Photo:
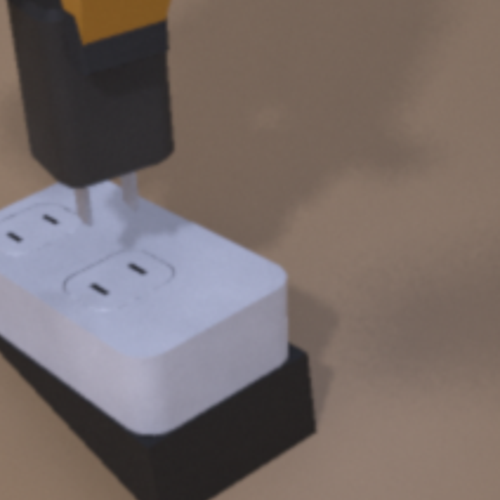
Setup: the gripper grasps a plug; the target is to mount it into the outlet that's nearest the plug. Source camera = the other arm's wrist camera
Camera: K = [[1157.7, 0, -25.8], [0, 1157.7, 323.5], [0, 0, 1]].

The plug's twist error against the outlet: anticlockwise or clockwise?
The twist error is clockwise.
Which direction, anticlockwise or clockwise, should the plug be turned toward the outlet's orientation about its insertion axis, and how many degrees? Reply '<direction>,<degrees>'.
anticlockwise,13
